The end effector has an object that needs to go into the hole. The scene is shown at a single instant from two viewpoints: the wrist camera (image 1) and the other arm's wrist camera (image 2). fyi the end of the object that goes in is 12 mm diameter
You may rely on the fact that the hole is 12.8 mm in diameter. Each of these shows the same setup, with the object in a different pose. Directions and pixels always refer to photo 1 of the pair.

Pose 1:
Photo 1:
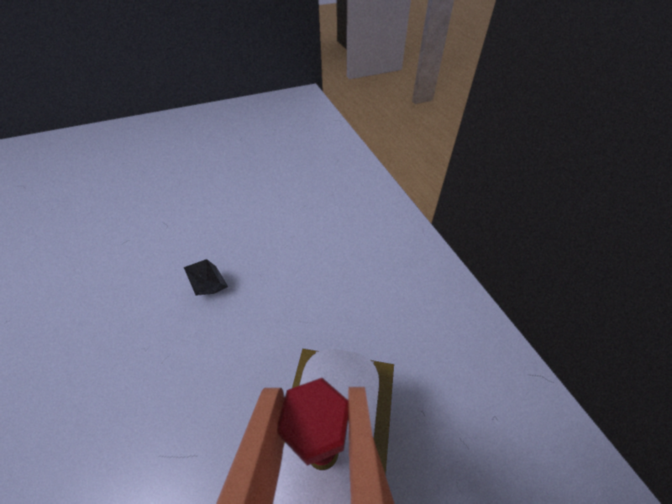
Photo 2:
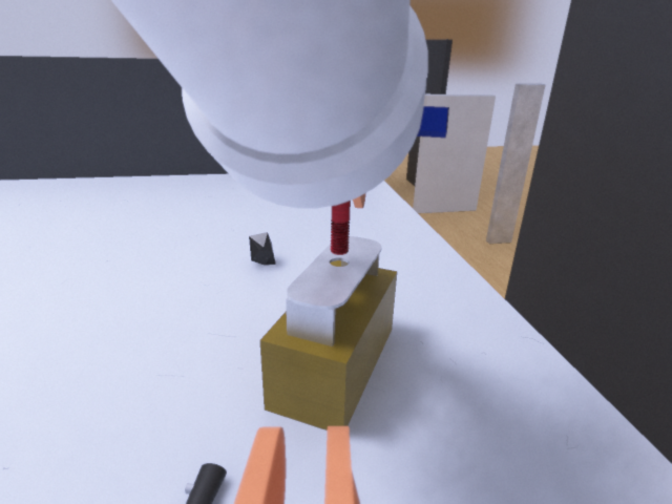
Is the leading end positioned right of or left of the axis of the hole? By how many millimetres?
0 mm
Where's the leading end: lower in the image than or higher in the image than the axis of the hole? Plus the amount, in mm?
0 mm

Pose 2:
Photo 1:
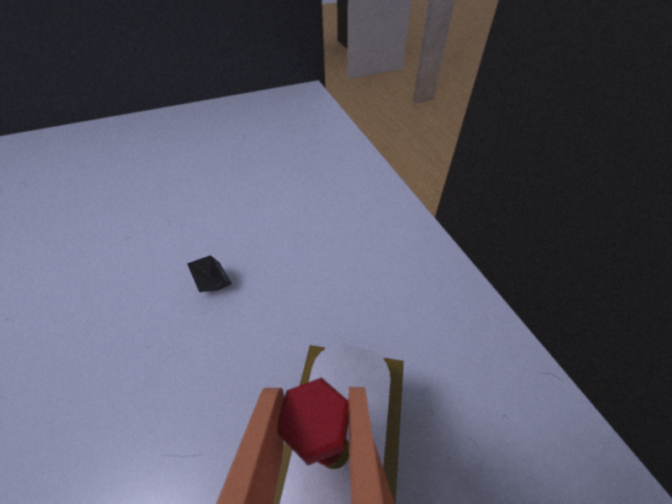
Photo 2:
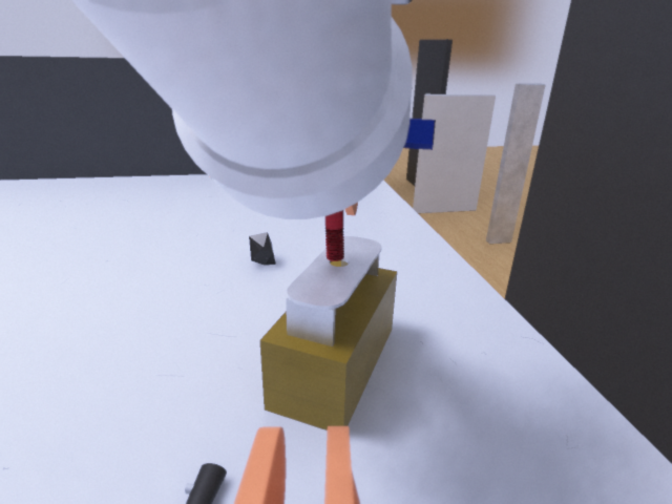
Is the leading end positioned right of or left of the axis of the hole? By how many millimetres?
3 mm left
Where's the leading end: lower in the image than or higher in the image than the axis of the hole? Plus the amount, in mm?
0 mm
